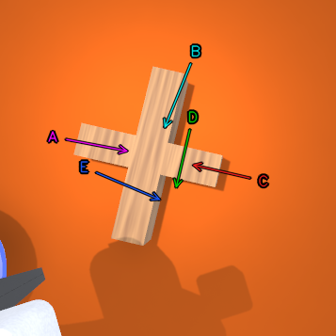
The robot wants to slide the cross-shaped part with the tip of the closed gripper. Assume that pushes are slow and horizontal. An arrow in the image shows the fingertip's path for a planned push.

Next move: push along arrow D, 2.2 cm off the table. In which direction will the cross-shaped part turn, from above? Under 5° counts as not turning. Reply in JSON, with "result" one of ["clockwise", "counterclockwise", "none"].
{"result": "clockwise"}

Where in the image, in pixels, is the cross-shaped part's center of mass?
(151, 156)

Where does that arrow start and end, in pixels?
From (189, 129) to (176, 186)
